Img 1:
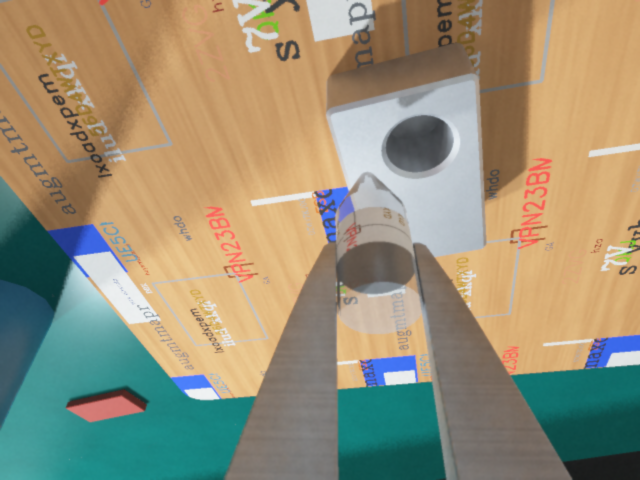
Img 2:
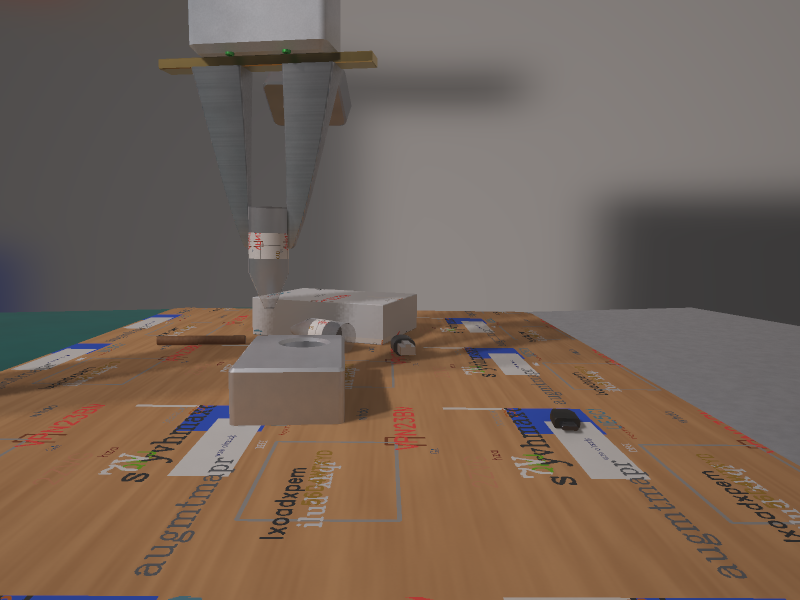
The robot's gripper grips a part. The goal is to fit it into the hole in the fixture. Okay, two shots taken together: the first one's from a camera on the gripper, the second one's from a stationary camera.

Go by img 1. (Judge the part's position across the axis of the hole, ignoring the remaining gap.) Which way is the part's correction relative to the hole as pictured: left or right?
Right
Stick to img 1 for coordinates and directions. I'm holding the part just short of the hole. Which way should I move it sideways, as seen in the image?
Right.
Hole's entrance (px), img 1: (420,147)
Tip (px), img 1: (367,178)
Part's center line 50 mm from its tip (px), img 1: (376,278)
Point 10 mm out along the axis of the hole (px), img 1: (423,162)
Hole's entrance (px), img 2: (304,342)
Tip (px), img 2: (269,308)
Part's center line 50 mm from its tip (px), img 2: (268,226)
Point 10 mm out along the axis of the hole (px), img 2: (304,326)
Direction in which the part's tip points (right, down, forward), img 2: [-0.02, 0.99, 0.11]
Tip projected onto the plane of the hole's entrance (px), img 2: (269,340)
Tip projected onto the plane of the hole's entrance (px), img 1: (364,147)
